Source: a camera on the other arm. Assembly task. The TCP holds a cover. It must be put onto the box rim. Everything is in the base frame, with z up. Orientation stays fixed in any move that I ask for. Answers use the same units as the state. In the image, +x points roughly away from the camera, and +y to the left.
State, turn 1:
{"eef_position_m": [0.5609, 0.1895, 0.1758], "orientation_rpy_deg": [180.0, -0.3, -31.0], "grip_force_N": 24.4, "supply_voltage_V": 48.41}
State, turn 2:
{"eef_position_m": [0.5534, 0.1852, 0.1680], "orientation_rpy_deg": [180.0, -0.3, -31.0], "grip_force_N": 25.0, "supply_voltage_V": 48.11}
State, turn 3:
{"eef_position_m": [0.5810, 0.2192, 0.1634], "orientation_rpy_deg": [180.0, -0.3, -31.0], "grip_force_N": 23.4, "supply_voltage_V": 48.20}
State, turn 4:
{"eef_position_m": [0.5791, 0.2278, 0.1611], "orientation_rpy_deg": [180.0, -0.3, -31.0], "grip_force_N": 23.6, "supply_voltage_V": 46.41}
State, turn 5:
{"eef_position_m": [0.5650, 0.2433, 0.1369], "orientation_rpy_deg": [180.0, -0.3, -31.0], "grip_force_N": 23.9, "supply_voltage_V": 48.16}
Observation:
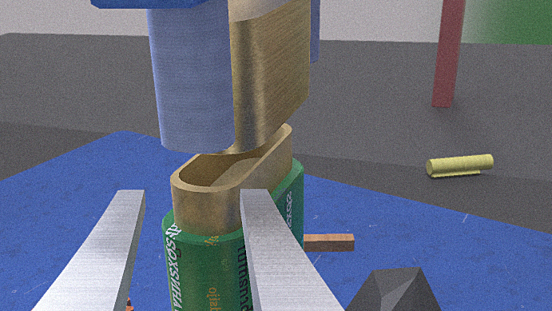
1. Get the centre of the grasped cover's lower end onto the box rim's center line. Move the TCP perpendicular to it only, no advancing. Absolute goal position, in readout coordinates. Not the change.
[0.5687, 0.2463, 0.1369]
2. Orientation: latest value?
[180.0, -0.3, -31.0]
